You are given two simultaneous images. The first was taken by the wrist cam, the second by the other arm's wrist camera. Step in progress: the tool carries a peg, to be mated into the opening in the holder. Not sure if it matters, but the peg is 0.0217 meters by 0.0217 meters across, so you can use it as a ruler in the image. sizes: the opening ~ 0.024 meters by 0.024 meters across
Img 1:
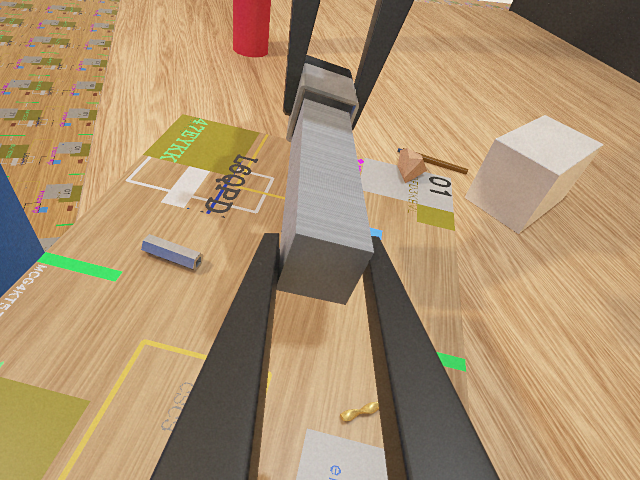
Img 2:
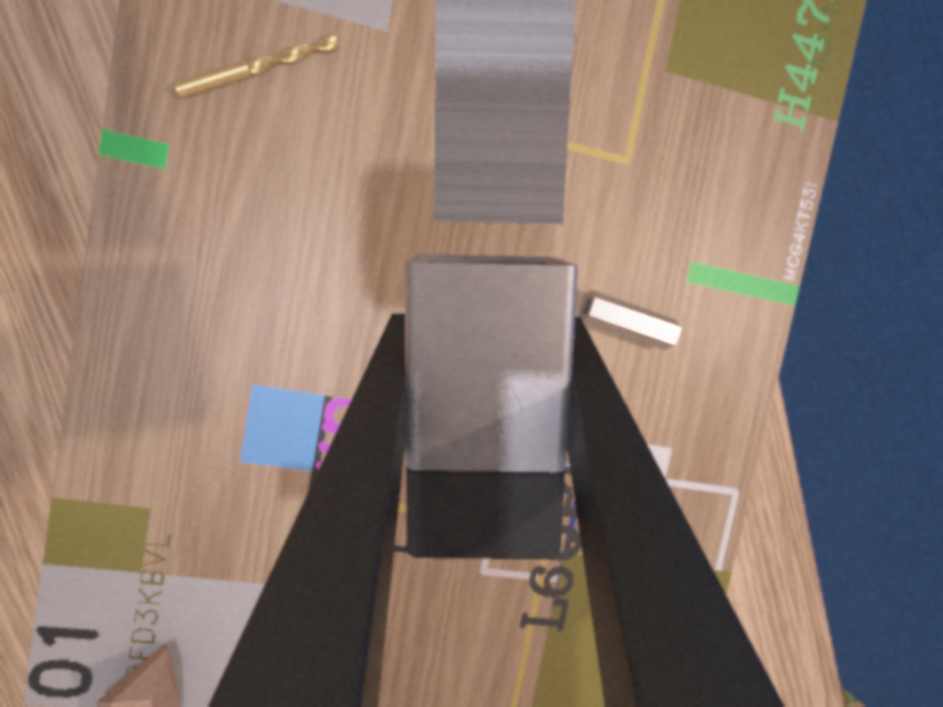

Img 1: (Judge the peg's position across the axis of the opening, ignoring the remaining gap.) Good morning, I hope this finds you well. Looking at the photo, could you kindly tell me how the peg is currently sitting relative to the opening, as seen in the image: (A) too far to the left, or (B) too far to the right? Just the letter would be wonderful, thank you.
A
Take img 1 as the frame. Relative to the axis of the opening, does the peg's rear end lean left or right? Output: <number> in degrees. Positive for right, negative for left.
0
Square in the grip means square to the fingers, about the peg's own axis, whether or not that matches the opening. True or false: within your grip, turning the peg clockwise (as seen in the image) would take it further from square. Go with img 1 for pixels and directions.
True
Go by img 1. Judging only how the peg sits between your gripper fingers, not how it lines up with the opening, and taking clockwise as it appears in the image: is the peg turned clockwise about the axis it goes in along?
Yes
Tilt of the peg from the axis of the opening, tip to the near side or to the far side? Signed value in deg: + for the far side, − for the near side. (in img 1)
0
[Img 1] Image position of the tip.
[319, 127]
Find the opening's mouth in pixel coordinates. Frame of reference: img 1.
[321, 122]
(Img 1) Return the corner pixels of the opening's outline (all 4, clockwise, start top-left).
[305, 91], [353, 106], [336, 150], [291, 137]
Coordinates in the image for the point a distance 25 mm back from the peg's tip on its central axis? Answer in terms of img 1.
[320, 151]
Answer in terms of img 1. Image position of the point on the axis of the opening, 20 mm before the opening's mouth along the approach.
[322, 140]
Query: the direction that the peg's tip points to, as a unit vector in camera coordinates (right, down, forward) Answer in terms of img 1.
[-0.01, -0.63, 0.78]
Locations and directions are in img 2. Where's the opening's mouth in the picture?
[488, 259]
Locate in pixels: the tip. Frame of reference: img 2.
[495, 222]
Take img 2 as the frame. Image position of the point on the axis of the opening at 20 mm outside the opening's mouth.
[491, 147]
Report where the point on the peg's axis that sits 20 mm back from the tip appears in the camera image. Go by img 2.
[498, 108]
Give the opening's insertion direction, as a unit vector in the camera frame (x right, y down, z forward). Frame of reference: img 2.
[-0.02, 0.98, 0.22]
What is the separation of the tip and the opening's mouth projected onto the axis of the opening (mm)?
6.7
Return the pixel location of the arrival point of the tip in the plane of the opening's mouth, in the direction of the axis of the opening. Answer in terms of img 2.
[494, 259]
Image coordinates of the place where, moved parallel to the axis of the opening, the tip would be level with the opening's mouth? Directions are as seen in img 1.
[319, 121]
